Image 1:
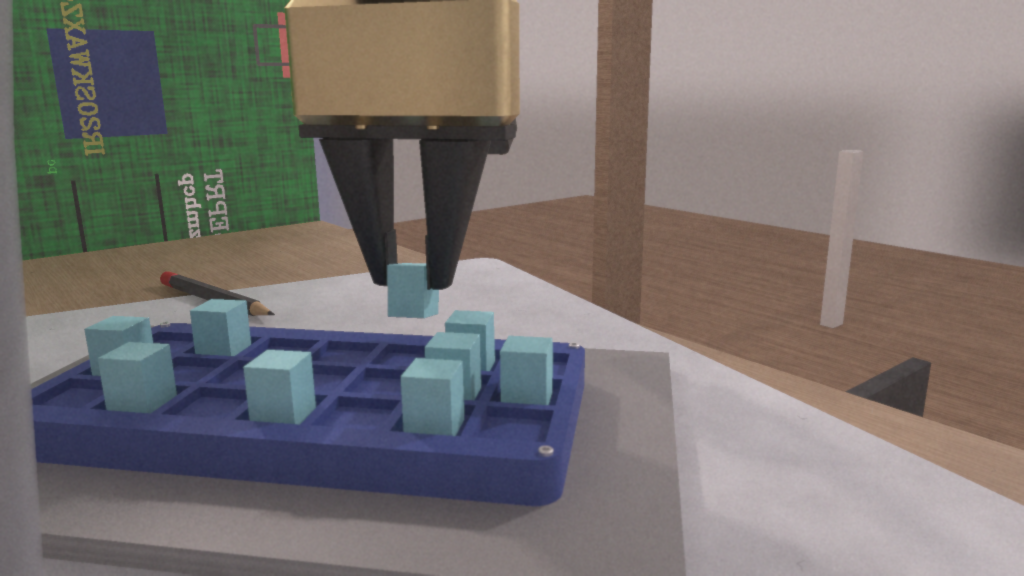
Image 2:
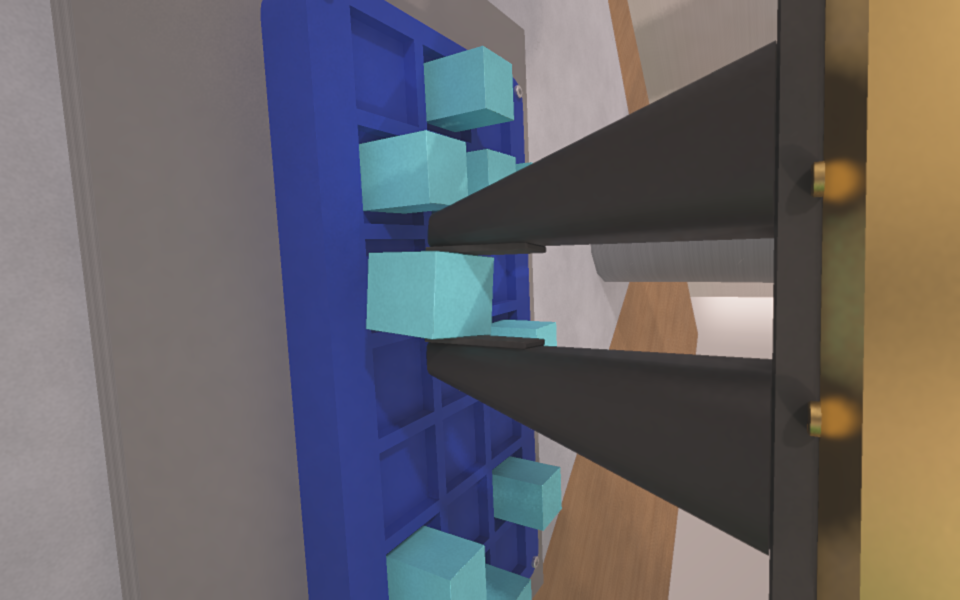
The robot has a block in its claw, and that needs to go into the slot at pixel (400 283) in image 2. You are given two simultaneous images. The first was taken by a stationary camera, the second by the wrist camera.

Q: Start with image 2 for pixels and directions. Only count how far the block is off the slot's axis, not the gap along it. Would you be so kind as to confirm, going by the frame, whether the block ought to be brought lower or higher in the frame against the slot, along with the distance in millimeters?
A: Higher, 2.4 mm
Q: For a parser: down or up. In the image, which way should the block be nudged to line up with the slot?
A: up
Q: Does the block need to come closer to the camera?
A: No.
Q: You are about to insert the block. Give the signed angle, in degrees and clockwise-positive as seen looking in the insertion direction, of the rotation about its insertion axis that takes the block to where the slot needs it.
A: -6°
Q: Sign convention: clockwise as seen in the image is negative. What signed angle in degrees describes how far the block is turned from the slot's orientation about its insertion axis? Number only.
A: -6
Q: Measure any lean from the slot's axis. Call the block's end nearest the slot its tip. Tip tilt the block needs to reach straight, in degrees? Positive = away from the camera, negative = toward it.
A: -11°
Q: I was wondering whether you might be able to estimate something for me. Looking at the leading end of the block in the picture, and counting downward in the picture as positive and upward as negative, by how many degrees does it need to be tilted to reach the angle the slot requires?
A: +2°
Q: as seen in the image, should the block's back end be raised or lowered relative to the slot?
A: it should be raised.
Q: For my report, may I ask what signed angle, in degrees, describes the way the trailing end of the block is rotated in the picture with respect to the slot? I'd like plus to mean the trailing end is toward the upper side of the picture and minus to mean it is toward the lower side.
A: -2°
